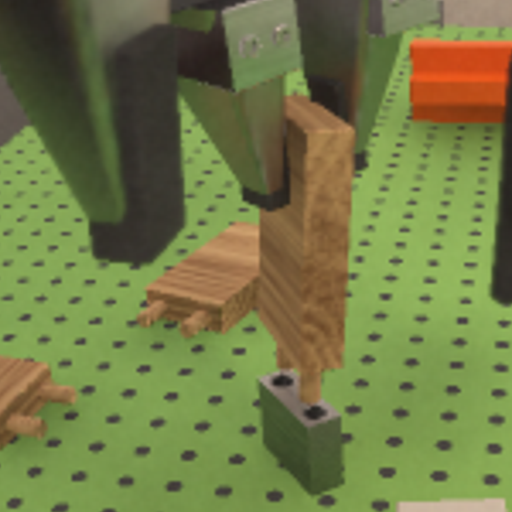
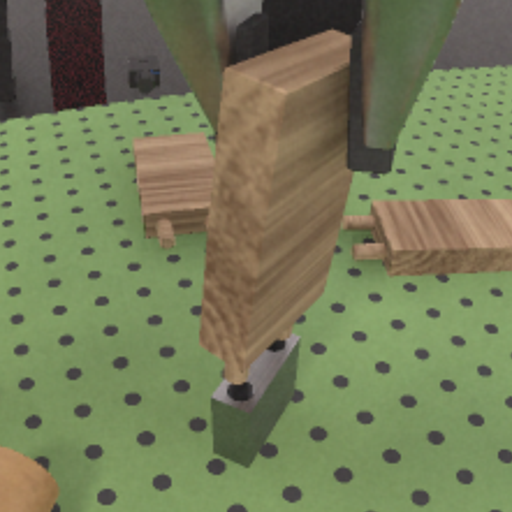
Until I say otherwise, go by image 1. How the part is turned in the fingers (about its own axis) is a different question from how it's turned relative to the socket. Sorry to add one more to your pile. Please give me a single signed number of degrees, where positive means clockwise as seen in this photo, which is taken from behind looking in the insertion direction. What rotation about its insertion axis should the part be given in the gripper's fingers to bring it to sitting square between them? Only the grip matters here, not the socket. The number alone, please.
-19

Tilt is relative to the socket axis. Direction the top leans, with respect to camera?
Away from the camera.

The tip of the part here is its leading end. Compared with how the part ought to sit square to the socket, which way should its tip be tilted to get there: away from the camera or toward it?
Away from the camera

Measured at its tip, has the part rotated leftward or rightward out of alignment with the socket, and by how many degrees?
Leftward, 5°

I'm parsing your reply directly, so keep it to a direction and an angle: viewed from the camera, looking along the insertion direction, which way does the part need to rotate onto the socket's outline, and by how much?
counterclockwise 9°

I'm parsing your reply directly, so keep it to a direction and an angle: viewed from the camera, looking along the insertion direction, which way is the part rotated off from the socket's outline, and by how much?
clockwise 9°
